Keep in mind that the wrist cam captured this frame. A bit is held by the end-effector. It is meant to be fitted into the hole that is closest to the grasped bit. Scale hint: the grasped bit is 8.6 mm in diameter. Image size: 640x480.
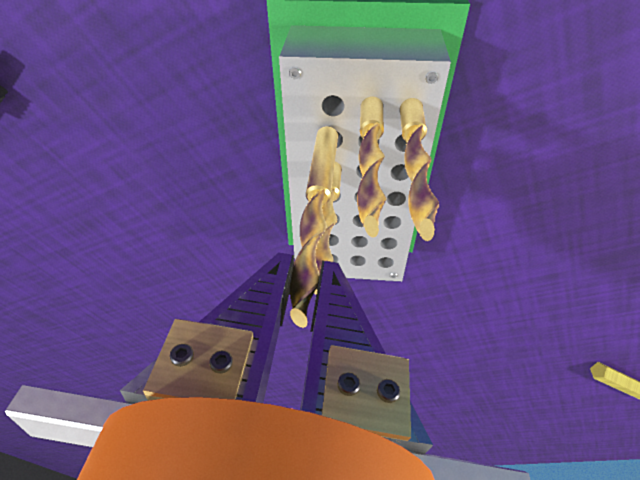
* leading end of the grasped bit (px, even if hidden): (327, 135)
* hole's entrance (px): (332, 139)
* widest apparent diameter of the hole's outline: 21 px
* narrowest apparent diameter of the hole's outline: 19 px
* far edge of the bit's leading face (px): (326, 142)
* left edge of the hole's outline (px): (321, 138)
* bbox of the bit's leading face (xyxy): [319, 127, 335, 142]
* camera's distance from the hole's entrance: 17.3 cm
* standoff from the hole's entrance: 0.0020 m
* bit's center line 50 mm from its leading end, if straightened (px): (315, 220)
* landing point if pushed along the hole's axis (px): (327, 132)
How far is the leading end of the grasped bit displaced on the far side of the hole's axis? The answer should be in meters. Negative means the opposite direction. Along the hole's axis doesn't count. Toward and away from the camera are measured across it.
-0.0031
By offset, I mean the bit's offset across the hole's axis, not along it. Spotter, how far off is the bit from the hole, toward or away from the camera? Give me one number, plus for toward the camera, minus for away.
+3.1 mm
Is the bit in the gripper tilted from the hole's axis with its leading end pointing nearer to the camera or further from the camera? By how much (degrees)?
further, 1°
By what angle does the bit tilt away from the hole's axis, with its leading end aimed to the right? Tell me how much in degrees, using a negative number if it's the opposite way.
0
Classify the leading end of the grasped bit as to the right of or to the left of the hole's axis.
left
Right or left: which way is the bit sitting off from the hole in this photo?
left
